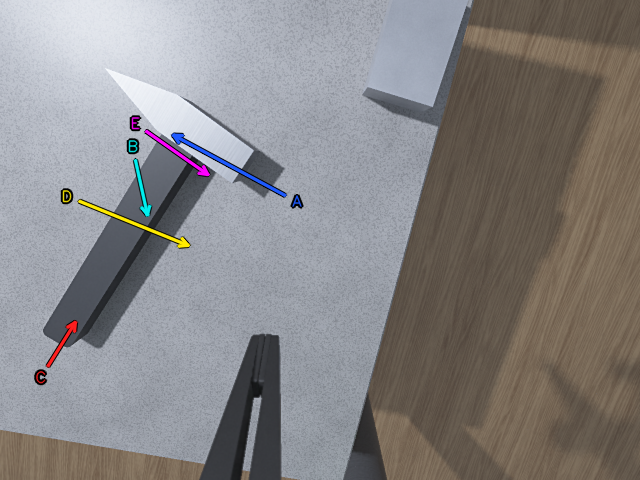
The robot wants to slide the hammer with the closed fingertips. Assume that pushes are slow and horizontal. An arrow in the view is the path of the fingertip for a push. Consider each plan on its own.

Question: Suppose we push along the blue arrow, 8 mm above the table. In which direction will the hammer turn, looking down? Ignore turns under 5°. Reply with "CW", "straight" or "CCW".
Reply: straight

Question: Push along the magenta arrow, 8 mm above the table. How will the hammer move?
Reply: It slides, and turns counterclockwise by about 45° (seen from above).

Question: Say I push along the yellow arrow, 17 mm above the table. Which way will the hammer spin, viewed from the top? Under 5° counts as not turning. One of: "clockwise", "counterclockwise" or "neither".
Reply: counterclockwise

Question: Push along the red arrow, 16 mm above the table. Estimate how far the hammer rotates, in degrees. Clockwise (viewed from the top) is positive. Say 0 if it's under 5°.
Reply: 0
